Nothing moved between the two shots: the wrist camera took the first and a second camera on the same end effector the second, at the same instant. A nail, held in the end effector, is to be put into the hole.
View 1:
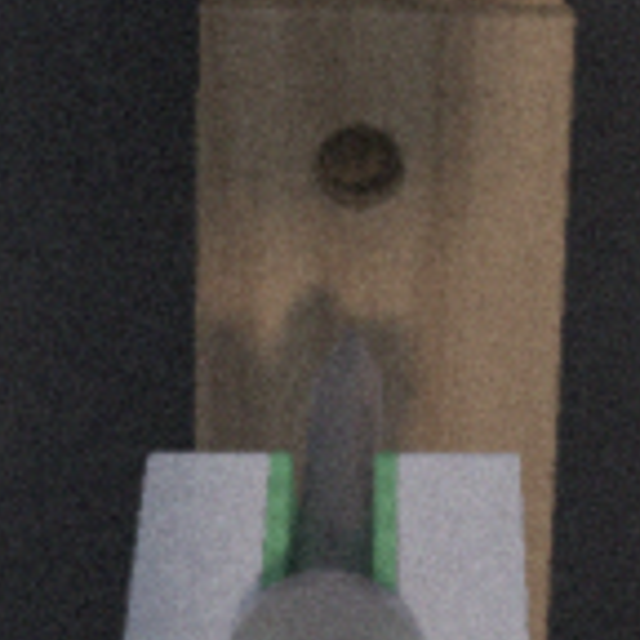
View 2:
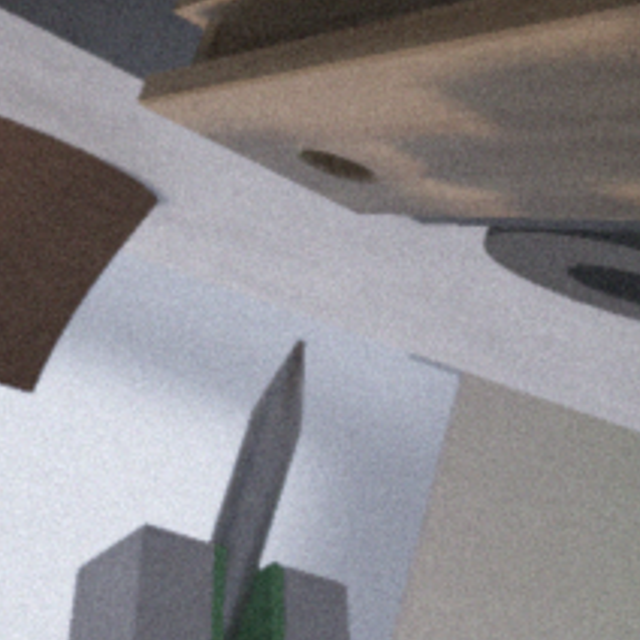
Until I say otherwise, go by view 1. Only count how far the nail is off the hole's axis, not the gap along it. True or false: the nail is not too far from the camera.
False
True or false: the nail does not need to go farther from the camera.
True
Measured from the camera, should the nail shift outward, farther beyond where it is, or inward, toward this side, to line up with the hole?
Inward
